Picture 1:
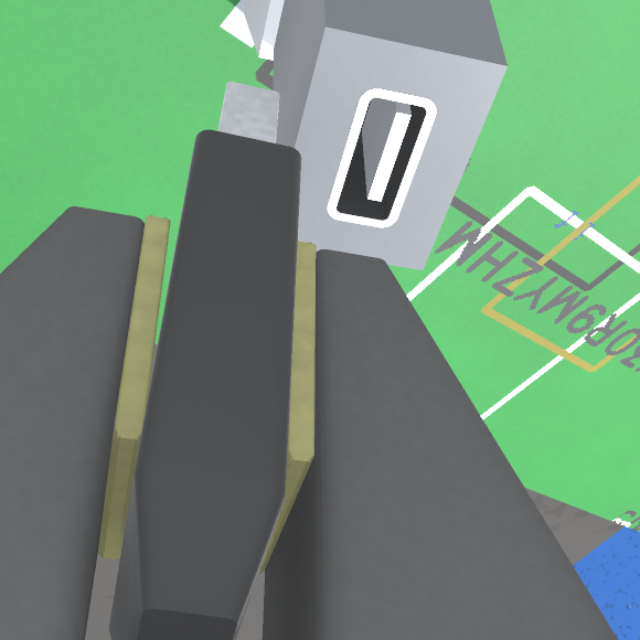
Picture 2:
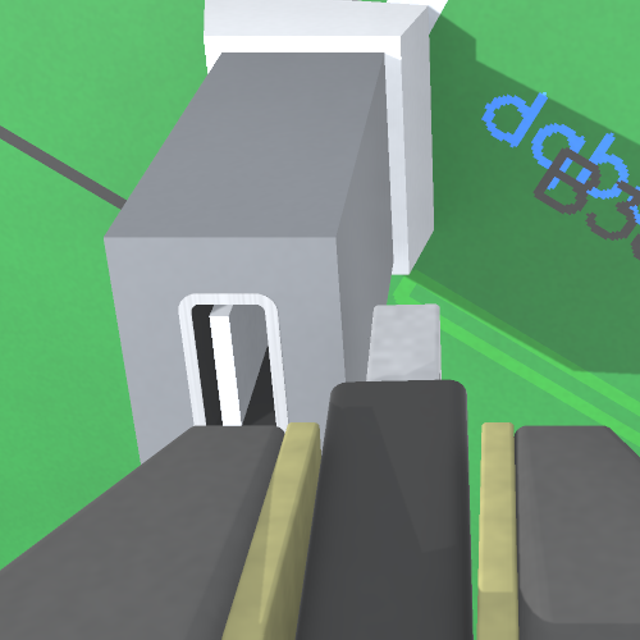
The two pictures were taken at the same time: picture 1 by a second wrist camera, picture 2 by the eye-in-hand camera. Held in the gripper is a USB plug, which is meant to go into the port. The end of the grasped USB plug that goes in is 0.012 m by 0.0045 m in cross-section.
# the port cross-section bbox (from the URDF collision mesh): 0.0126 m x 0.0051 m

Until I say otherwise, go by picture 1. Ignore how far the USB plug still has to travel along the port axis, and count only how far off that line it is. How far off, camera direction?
2.3 mm too close to the camera.

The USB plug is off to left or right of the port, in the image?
Left

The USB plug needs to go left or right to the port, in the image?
Right

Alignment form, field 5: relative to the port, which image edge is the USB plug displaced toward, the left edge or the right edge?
Left edge

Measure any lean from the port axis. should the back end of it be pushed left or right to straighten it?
right

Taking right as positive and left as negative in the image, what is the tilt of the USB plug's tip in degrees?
1.9°

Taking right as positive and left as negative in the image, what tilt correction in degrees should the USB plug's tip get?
-1.9°

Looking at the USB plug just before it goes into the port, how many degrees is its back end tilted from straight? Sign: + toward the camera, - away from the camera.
+1.7°

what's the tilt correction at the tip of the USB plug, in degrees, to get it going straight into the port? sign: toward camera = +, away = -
+1.7°

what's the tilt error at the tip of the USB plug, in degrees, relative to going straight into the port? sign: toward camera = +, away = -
-1.7°
